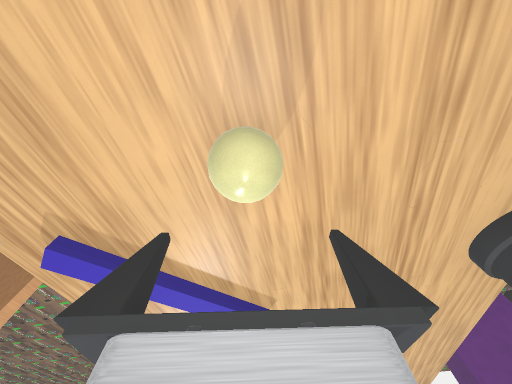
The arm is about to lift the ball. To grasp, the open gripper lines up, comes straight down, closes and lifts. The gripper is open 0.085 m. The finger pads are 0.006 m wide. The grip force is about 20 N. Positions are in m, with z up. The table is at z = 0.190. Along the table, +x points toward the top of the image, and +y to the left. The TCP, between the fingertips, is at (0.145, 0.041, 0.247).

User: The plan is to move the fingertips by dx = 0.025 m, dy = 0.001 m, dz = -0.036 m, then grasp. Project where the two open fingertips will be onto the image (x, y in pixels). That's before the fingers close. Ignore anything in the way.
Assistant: (177, 162) and (316, 161)

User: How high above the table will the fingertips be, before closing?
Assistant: 0.021 m

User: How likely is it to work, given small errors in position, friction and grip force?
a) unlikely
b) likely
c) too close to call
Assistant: b
